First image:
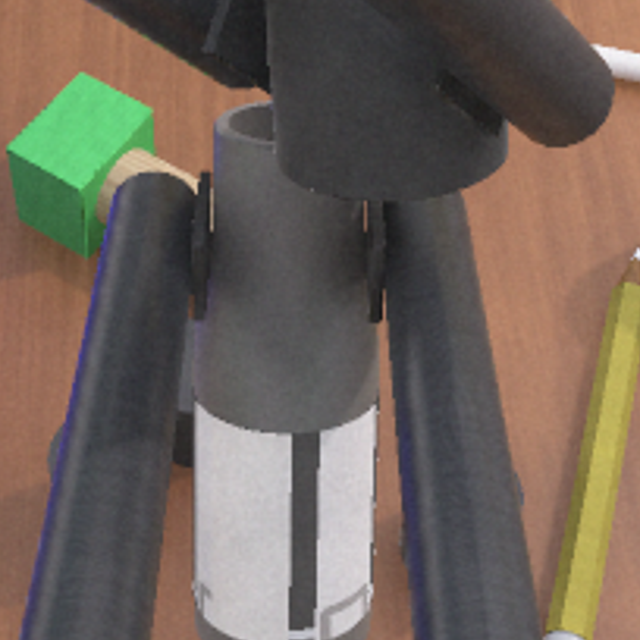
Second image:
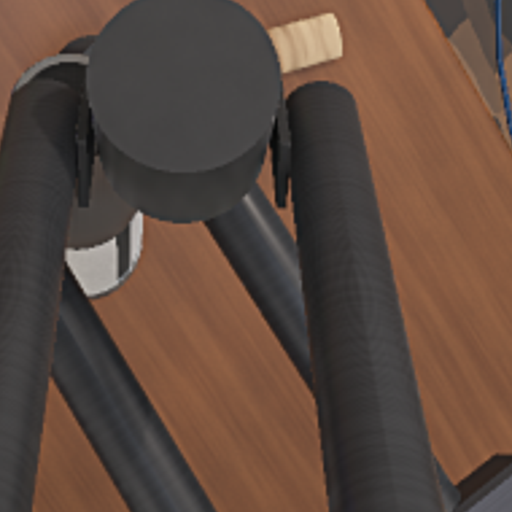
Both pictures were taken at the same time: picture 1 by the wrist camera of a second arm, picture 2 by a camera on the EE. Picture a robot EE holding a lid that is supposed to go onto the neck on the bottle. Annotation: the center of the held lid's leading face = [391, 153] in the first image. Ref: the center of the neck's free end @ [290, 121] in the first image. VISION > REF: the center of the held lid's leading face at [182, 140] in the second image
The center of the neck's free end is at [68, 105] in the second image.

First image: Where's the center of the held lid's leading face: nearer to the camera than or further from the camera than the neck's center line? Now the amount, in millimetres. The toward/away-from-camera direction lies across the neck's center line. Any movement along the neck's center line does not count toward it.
Nearer, 13.6 mm
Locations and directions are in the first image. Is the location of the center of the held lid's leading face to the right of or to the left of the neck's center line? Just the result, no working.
Right
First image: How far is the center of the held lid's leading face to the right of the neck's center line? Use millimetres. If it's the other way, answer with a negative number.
11.1
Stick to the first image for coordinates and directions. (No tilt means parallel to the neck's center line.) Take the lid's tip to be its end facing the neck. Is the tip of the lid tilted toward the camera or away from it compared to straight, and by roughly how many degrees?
Away from the camera, 3.9°
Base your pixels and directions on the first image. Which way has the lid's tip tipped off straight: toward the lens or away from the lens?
Away from the lens, by 3.9°.
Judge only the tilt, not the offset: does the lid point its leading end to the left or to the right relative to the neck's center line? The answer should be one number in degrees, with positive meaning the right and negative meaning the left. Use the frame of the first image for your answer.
4.2
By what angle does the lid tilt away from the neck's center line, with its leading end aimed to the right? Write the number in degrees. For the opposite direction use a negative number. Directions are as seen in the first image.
4.2
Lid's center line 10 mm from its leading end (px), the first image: [387, 63]
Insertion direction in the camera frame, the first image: [-0.02, 0.97, 0.25]
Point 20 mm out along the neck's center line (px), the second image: [61, 44]
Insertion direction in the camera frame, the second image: [-0.04, 0.50, 0.87]
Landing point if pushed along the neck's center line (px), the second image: [182, 143]
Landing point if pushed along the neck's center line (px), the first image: [390, 165]
